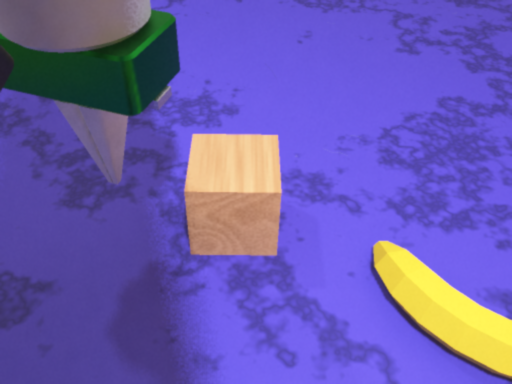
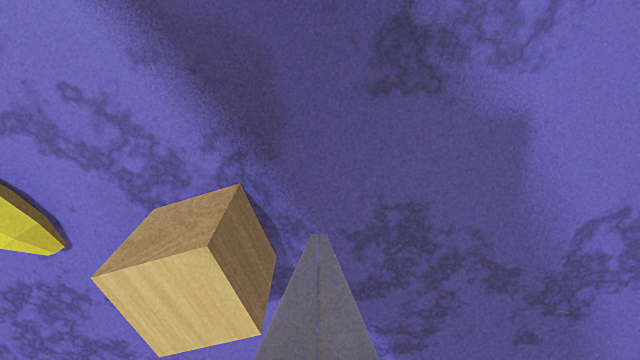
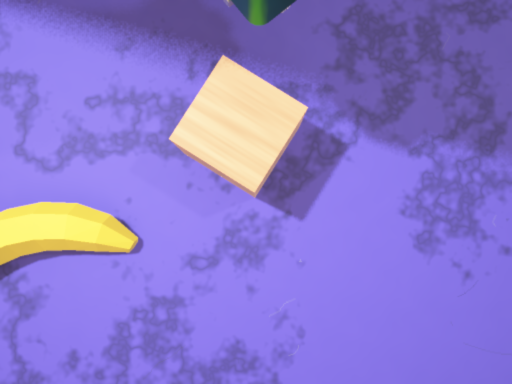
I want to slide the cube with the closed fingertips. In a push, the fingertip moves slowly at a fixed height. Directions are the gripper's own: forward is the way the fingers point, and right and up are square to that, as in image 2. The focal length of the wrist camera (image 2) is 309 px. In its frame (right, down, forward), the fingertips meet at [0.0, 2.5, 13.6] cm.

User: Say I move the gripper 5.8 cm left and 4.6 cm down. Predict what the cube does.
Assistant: It slides, and turns clockwise by about 20° (seen from above).

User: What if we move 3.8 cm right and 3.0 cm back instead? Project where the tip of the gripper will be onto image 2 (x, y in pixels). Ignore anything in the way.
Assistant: [426, 291]

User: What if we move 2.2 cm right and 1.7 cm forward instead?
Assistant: [364, 217]

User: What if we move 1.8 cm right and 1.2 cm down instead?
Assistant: [358, 259]
